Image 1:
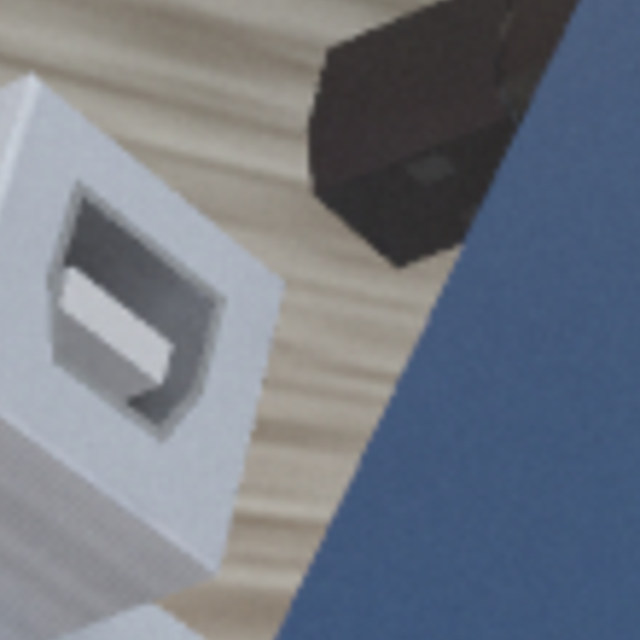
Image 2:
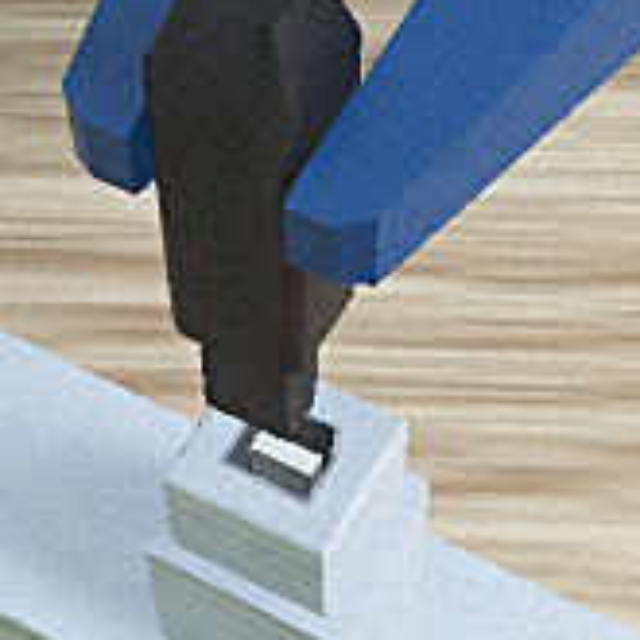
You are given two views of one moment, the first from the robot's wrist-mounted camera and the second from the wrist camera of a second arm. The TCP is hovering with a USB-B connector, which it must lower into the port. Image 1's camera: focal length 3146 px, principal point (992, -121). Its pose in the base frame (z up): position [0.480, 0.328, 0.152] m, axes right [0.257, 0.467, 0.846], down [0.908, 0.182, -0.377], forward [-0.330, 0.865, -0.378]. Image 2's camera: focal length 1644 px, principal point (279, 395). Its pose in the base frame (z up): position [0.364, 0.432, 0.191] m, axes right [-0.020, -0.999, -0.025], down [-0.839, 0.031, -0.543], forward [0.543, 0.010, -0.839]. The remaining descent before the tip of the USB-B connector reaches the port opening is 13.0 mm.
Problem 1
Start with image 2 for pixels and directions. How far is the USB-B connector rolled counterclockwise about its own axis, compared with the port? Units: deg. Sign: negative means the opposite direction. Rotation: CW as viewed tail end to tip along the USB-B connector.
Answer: 0
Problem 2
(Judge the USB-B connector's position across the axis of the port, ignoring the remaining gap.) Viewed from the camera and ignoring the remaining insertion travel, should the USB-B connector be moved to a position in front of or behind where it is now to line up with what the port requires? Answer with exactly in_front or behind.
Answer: behind
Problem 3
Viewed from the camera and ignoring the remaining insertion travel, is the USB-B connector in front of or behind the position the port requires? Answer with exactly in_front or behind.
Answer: in_front
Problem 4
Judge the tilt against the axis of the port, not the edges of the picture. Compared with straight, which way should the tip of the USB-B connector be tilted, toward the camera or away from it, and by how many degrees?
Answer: Away from the camera, 2°
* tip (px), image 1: (366, 168)
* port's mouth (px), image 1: (130, 319)
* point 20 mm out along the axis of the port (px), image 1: (490, 163)
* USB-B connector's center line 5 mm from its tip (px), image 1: (458, 131)
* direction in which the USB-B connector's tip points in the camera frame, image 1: [-0.85, 0.35, 0.39]
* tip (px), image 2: (268, 393)
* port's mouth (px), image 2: (286, 447)
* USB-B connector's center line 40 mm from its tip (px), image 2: (252, 39)
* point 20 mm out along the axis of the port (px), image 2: (280, 321)
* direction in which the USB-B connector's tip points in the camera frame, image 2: [0.02, 0.57, 0.82]
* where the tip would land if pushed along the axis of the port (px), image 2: (272, 471)
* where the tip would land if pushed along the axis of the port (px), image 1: (141, 268)
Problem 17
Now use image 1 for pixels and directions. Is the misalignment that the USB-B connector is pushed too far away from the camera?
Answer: Yes
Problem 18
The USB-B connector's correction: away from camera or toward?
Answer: Toward the camera.
